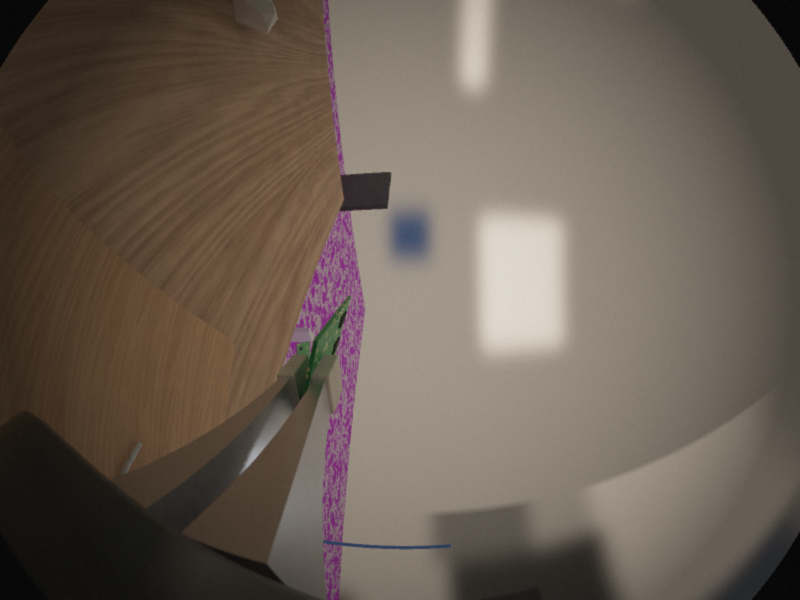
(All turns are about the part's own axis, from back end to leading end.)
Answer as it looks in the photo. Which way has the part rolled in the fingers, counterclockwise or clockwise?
Clockwise
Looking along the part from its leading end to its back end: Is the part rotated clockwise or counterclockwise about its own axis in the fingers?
Counterclockwise
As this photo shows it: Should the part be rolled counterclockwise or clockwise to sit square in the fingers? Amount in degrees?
Counterclockwise, 19°
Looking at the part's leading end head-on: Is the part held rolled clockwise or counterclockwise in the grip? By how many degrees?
Counterclockwise, 19°
